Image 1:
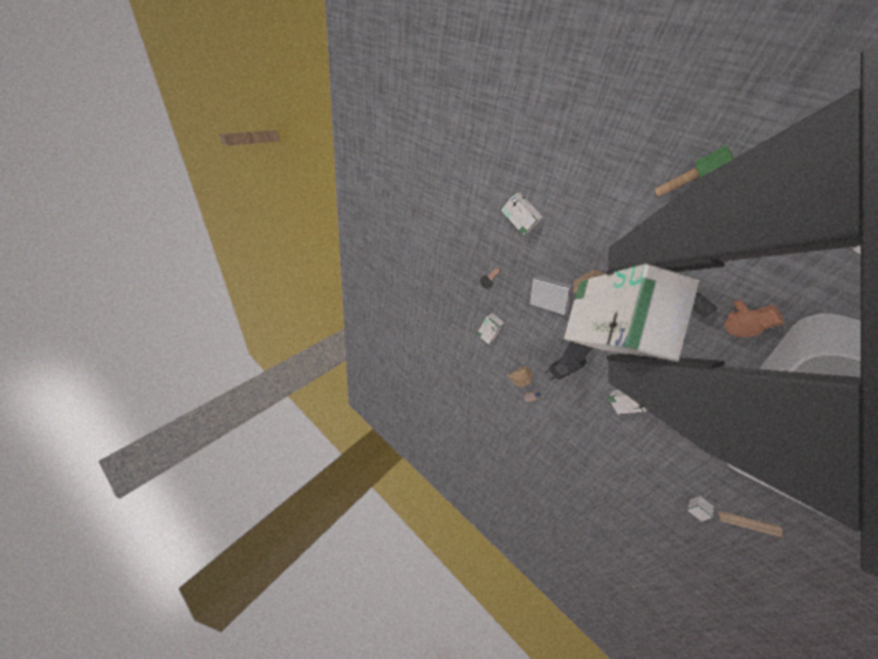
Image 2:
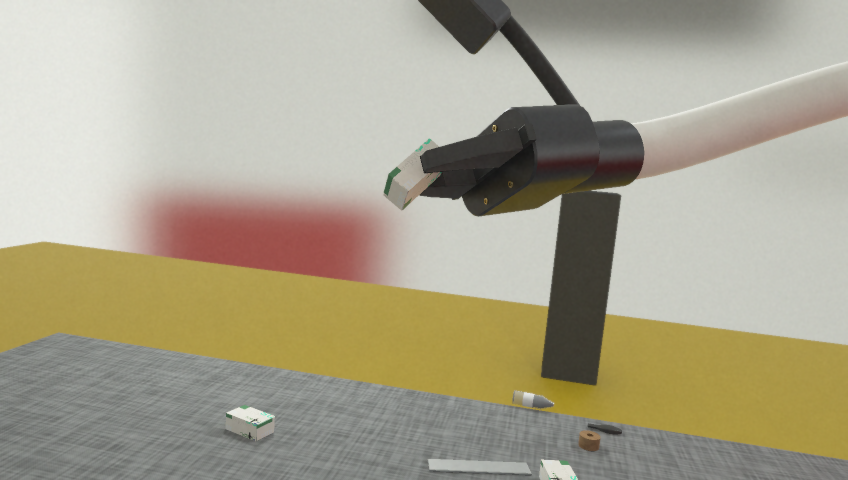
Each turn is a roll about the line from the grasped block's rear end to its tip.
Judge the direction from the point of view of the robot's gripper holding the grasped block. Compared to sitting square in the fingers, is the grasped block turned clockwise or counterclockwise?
clockwise
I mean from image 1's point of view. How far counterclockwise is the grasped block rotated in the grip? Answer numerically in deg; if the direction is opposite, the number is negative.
-15
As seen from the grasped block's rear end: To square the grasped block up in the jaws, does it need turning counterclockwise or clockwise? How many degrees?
counterclockwise, 15°
